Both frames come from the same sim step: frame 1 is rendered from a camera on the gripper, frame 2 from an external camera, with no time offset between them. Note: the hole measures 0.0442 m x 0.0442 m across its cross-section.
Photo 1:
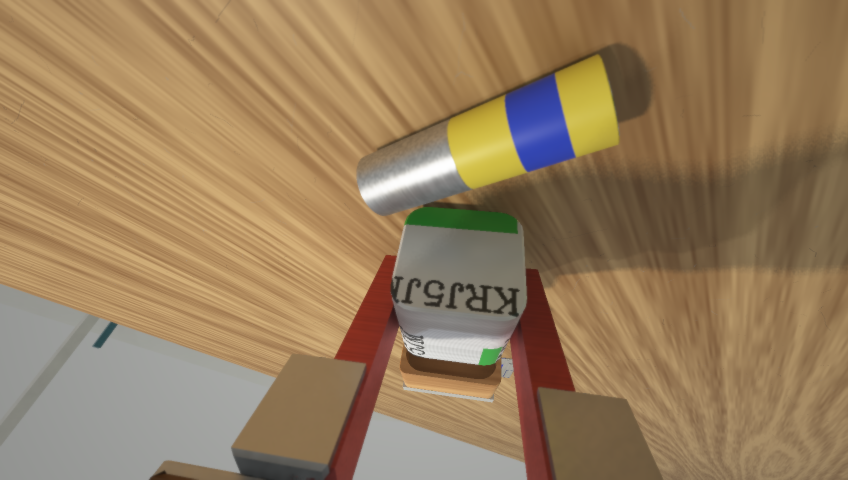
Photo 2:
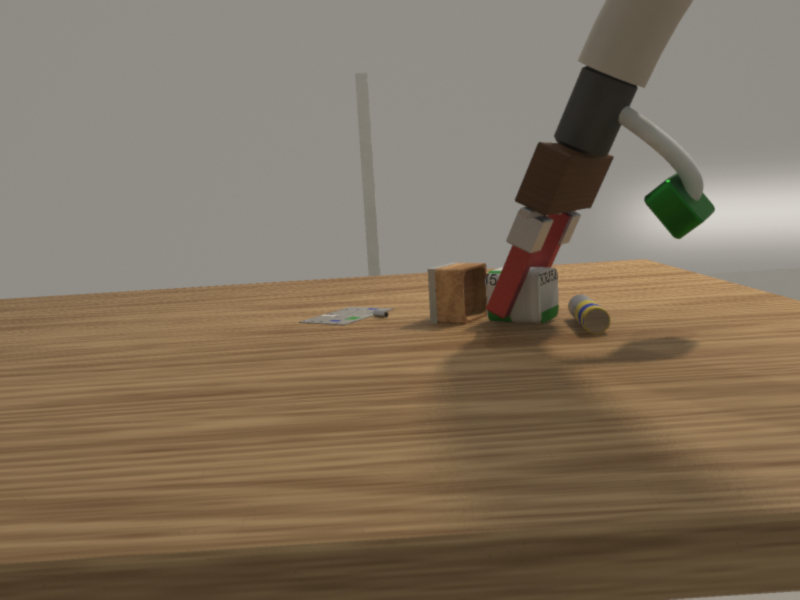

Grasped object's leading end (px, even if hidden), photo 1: [455, 313]
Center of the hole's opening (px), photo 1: [453, 330]
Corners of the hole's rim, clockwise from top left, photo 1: [417, 287], [497, 296], [496, 381], [403, 369]
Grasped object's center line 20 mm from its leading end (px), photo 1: [456, 293]
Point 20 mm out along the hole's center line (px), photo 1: [454, 314]
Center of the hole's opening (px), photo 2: [475, 292]
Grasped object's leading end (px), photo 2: [496, 293]
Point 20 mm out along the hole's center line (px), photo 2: [496, 293]
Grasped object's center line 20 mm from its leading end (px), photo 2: [517, 294]
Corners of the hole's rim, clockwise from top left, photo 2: [463, 271], [485, 265], [487, 313], [465, 321]
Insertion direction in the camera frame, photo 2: [-0.84, -0.03, 0.54]
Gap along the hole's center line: 0.0204 m
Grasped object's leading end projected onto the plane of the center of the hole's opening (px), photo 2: [475, 293]
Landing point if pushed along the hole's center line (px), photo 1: [453, 330]
